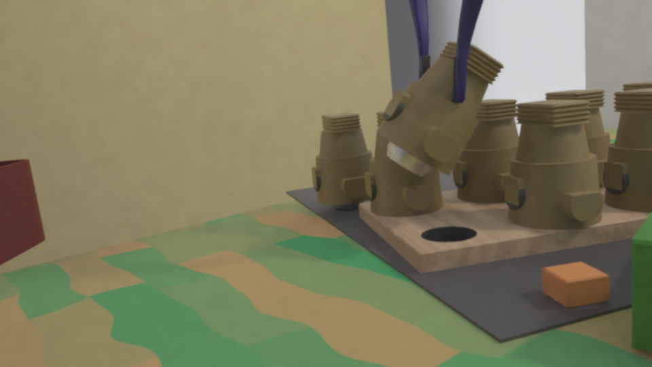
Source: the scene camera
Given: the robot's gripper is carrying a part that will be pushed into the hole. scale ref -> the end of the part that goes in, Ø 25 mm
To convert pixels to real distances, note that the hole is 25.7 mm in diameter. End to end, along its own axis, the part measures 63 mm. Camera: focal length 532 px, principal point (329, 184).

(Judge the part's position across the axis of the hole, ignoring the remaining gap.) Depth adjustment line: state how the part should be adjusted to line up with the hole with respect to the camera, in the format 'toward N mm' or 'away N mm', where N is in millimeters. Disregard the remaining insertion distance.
toward 18.0 mm

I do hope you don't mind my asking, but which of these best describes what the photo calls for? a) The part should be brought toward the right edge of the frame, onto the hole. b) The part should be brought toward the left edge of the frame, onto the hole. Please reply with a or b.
a

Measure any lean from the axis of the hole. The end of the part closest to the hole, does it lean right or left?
It leans left.

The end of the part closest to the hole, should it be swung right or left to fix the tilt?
It should be swung right.
